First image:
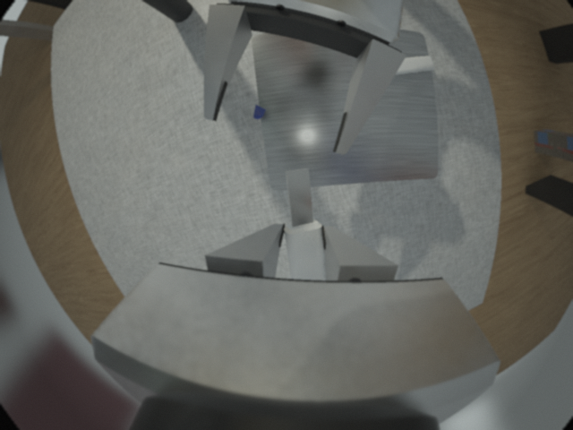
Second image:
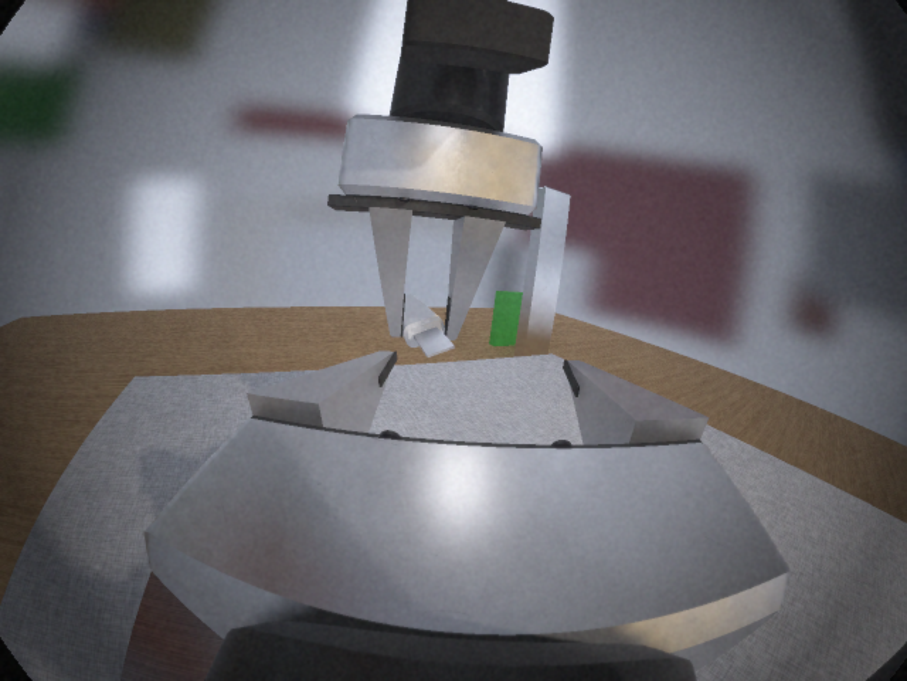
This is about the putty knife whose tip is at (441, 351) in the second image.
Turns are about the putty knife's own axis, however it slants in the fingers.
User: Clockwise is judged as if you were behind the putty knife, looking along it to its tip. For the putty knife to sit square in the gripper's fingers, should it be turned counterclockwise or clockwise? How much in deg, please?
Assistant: 21 degrees counterclockwise

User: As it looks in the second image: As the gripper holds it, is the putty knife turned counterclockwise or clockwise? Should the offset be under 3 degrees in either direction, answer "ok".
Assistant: Counterclockwise

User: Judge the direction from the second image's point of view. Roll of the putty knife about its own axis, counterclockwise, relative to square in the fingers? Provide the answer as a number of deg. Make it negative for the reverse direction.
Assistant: 21
